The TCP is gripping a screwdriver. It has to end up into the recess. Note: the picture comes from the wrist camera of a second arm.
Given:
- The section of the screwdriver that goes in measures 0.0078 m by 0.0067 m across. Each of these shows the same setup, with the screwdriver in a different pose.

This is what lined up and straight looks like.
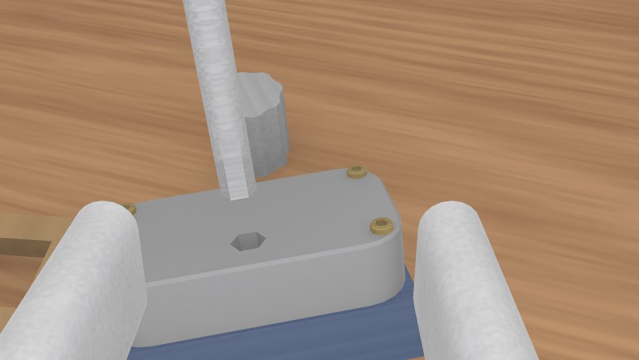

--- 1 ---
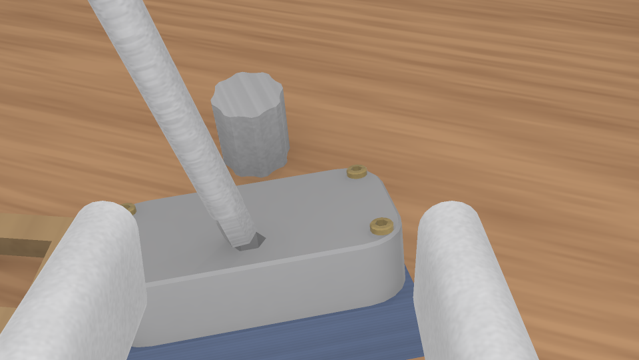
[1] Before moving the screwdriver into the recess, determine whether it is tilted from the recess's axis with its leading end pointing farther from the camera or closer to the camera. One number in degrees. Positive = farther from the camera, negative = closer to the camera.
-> +17
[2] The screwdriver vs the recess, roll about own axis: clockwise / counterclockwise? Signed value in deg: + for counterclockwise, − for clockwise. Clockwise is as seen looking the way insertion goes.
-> -6
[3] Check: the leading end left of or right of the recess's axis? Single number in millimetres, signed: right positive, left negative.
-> -1
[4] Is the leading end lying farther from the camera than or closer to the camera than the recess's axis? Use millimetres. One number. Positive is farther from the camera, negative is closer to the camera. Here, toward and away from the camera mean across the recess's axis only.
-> +1

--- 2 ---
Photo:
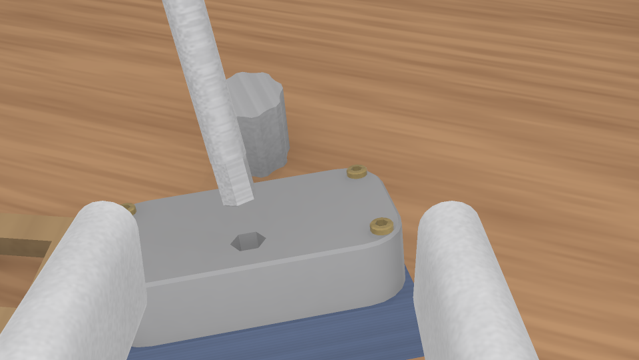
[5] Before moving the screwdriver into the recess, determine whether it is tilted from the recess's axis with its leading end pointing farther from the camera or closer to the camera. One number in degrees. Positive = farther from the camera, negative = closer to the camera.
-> -7
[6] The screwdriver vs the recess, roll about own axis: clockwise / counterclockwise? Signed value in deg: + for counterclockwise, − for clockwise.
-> +21
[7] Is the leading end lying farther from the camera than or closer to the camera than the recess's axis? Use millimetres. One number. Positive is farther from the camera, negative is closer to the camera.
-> -2

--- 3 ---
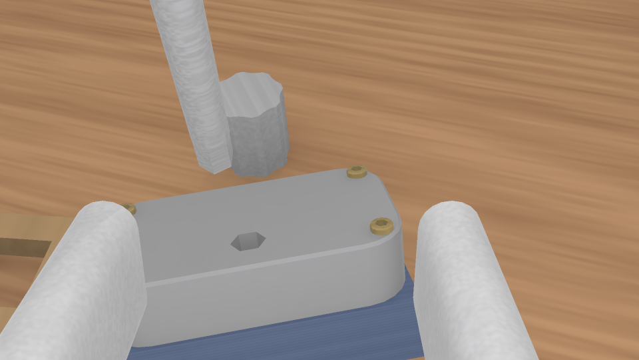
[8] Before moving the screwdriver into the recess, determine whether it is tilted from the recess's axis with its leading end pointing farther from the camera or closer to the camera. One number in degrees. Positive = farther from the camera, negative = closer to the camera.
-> +34
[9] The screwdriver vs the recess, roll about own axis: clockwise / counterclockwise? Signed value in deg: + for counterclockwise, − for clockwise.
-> +18
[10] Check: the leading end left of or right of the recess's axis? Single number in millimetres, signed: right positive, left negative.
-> -3
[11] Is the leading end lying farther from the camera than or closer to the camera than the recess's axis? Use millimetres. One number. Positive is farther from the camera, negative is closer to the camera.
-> 0

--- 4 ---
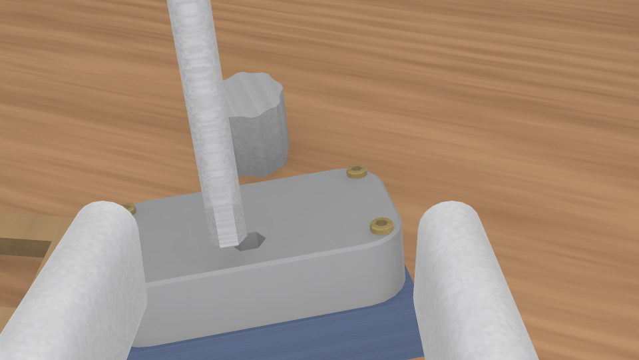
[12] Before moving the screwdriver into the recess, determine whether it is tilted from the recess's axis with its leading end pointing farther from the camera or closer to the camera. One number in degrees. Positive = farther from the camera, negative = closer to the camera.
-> -2
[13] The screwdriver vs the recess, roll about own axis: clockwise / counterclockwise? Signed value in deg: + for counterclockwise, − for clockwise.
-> -1
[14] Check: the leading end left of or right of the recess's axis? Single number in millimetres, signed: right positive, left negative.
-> -4
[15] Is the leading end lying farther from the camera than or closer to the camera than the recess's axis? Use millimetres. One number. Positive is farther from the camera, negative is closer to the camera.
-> -6

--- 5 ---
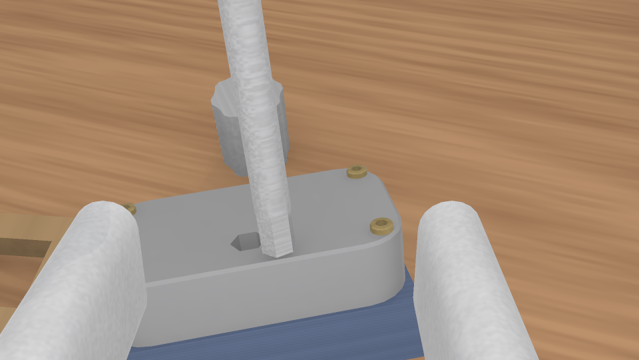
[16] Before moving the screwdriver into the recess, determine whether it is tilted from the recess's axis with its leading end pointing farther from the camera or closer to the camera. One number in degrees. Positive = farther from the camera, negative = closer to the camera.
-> +1
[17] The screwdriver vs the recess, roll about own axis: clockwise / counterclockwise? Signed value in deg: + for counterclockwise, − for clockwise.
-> +17
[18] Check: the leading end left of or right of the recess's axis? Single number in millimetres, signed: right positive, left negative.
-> +6
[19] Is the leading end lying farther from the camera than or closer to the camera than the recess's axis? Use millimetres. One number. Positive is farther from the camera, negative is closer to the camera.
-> -6

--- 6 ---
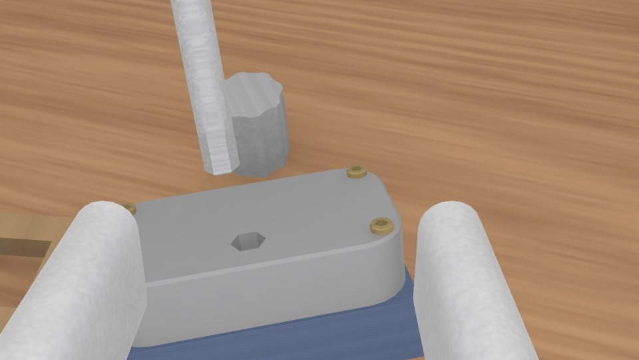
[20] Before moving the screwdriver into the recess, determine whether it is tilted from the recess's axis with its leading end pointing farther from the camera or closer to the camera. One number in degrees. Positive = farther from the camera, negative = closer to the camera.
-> -3
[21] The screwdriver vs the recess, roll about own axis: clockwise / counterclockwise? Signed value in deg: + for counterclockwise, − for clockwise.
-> +1
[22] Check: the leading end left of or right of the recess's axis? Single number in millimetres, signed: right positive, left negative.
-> -3
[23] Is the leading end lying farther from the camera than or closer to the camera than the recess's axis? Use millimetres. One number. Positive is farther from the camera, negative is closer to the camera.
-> +5

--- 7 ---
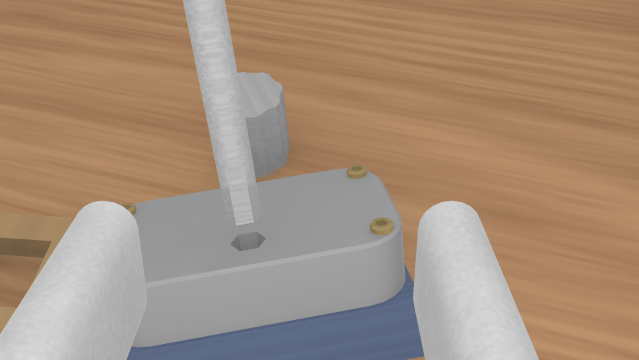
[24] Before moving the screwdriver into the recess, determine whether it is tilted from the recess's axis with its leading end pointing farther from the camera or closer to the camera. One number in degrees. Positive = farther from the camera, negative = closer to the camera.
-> 0
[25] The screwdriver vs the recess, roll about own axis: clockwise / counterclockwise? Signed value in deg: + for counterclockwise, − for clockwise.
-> 0
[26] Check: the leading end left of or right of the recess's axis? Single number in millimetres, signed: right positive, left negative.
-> 0
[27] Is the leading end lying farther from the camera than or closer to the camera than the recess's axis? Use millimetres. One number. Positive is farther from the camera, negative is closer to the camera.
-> 0
